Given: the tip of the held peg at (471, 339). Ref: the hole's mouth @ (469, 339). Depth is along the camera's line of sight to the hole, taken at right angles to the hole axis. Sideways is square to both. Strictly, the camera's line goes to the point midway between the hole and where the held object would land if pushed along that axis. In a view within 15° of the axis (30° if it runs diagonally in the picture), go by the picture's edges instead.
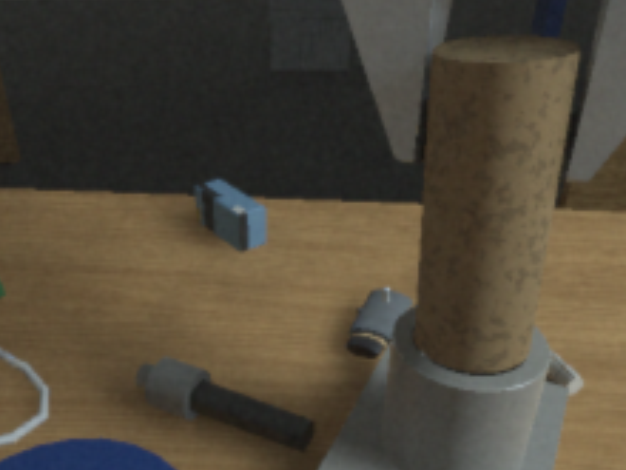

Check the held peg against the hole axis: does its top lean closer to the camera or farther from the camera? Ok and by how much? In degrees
farther, 2.7°
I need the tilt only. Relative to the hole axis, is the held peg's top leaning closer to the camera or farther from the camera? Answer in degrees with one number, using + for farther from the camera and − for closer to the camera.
2.7
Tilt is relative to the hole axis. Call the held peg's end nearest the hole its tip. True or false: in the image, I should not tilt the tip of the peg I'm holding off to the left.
False
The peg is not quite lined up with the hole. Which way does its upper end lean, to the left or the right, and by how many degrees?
To the left, 3.4°
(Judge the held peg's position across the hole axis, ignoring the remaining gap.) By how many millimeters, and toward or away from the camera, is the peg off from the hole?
2.5 mm toward the camera.
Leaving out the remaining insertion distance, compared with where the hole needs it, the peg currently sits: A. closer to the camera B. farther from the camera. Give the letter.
A
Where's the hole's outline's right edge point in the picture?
(529, 350)
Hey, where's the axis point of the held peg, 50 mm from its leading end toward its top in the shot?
(490, 164)
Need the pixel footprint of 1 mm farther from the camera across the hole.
2.1
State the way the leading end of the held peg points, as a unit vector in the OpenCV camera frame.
[0.07, 0.86, 0.50]
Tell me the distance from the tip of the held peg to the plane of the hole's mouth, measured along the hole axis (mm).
2.0 mm
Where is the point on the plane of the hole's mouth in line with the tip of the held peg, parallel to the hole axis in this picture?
(470, 345)
